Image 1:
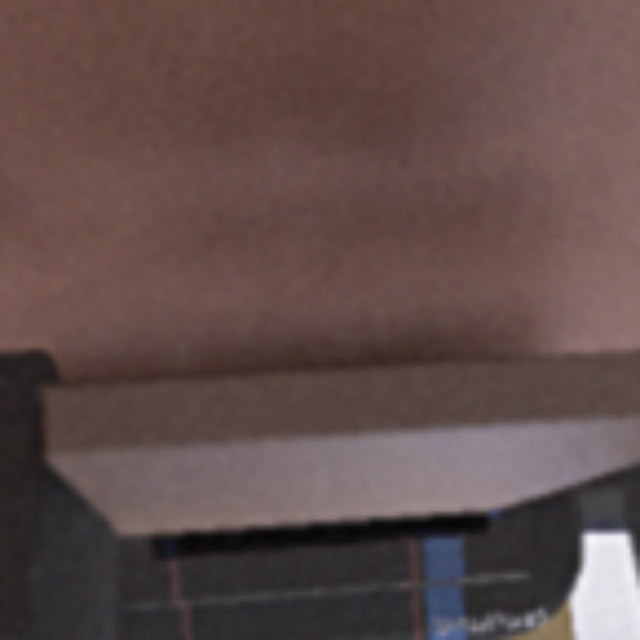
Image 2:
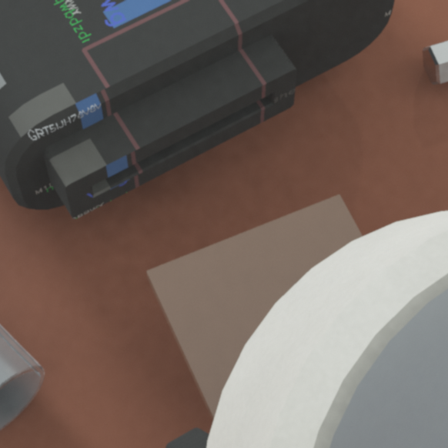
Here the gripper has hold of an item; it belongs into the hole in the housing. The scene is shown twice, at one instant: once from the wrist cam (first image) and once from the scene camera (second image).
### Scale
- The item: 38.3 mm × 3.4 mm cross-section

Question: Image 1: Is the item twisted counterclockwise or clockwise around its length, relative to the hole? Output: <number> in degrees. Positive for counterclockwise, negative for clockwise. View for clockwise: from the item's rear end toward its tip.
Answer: 0
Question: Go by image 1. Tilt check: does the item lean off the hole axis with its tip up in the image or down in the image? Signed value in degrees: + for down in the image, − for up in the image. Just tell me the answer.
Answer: -3
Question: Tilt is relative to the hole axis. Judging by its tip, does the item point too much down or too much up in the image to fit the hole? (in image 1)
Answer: up
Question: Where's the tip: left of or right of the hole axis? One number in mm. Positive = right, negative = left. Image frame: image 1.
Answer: 0.1
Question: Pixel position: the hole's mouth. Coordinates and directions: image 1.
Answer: [319, 528]
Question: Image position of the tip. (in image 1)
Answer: [311, 504]
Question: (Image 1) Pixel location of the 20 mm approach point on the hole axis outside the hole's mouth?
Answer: [311, 508]
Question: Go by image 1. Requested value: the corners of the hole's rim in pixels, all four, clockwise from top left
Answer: [152, 525], [484, 498], [488, 531], [154, 558]
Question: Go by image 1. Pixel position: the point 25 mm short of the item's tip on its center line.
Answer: [334, 483]
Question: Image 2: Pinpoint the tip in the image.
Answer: [244, 235]
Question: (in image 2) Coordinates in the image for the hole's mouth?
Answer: [184, 144]
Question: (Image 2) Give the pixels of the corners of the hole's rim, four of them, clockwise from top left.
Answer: [92, 186], [273, 93], [272, 104], [94, 196]
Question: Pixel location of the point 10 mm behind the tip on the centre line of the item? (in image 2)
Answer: [266, 280]
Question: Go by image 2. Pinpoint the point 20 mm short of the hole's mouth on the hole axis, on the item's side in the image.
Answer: [239, 227]
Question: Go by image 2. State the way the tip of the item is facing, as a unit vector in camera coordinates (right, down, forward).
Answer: [-0.41, -0.82, 0.40]
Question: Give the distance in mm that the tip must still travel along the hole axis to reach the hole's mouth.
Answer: 21.8 mm
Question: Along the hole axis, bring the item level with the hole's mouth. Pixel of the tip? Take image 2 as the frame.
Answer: [184, 145]
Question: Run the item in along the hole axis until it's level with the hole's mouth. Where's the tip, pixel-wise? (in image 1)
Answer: [320, 526]
